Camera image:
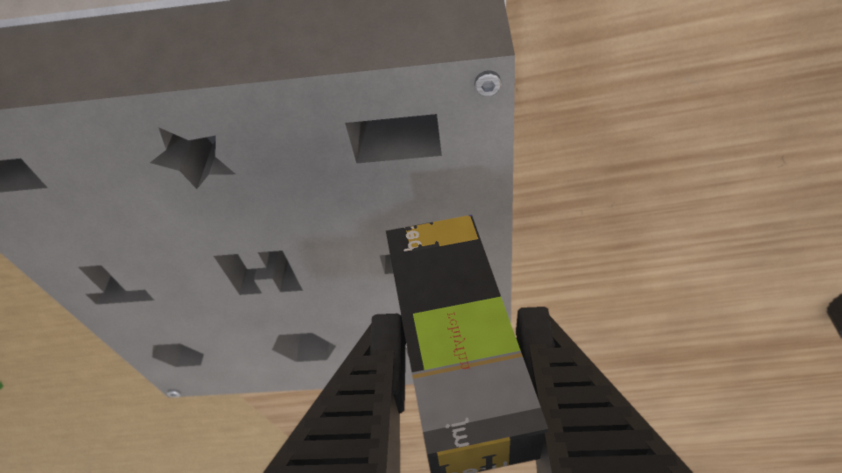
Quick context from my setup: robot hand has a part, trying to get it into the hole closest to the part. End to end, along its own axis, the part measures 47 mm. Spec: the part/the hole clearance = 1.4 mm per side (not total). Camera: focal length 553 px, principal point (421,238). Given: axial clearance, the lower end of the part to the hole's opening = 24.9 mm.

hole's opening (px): (394,139)
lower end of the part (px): (430,238)
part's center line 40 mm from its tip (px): (477,416)
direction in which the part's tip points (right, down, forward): [-0.17, -0.69, 0.70]
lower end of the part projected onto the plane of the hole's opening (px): (428,155)

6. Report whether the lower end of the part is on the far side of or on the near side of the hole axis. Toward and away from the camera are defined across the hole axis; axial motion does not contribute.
far side

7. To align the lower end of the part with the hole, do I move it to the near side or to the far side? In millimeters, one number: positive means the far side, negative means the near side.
-5

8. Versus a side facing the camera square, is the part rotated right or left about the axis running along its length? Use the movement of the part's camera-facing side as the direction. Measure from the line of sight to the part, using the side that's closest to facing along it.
right

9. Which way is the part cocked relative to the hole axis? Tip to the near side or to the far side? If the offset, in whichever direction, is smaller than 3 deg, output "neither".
far side

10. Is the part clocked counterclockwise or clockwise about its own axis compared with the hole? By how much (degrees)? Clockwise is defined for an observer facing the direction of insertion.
clockwise, 2.1 deg

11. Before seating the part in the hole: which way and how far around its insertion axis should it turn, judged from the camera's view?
counterclockwise 2.1°

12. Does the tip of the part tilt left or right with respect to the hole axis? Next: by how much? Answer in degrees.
left, 9.5 deg

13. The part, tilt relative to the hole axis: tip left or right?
left

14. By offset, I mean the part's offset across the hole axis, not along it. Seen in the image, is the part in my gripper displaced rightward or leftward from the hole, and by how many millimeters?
Rightward, 8 mm

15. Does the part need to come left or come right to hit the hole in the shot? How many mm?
Left, 8 mm
